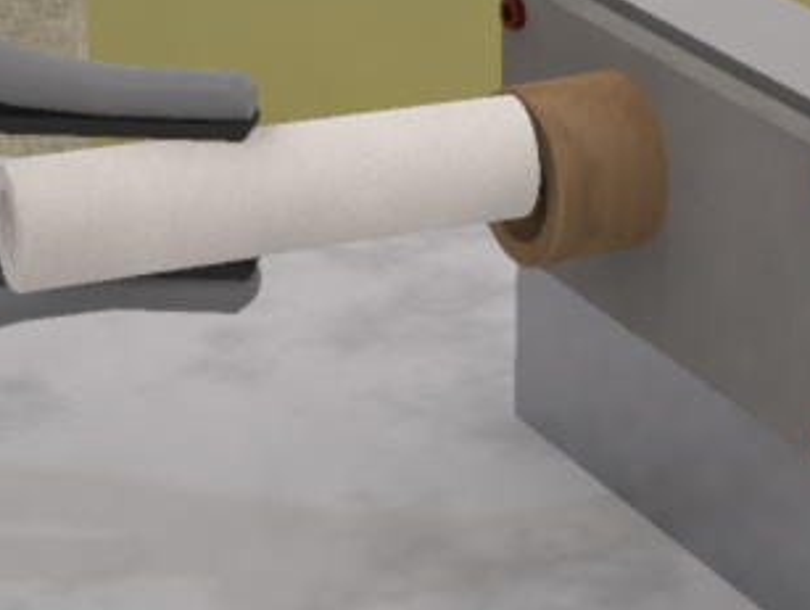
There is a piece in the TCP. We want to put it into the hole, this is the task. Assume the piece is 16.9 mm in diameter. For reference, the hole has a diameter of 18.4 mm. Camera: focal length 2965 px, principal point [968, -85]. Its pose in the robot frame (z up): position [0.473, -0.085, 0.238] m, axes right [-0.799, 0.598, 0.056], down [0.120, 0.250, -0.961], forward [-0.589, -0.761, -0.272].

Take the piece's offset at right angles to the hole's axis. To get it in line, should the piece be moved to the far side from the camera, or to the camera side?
To the far side from the camera, 4.1 mm.
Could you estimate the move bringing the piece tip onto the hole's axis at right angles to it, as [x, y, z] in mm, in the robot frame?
[0.0, -2.5, -4.5]
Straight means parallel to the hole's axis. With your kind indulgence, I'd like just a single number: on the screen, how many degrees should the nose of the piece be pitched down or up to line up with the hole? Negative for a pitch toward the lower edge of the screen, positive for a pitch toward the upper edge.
+3°
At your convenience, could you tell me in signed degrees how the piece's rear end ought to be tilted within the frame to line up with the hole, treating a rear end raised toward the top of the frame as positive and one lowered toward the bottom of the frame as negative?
-3°
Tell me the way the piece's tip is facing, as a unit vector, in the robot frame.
[-0.99, 0.11, 0.00]
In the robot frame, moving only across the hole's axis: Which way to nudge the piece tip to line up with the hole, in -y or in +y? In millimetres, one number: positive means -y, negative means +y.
+2.5
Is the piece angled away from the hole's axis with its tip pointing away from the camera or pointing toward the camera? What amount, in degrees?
toward, 6 degrees
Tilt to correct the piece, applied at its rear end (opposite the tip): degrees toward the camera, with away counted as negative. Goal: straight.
6°
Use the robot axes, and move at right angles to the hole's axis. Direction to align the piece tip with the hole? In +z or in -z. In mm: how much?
-z, 4.5 mm
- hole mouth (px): [515, 178]
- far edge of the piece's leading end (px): [494, 160]
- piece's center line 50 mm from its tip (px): [153, 206]
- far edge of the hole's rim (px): [486, 184]
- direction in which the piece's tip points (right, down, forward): [0.86, -0.09, 0.50]
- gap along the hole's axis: 1.4 mm
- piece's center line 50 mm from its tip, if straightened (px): [168, 221]
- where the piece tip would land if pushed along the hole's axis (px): [524, 154]
